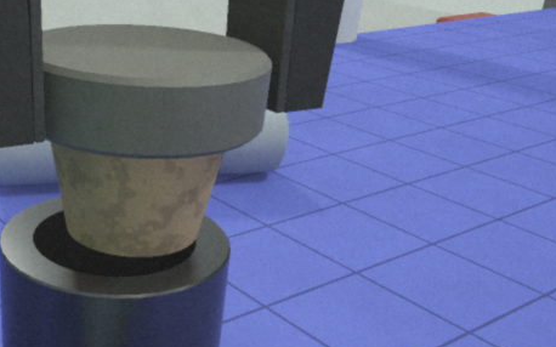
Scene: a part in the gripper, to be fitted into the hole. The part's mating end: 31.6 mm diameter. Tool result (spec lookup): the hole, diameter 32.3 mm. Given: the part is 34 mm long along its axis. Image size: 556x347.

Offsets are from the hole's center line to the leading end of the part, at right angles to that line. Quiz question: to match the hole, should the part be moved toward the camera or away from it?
Away from it

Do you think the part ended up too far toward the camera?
Yes

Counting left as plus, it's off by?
-3 mm
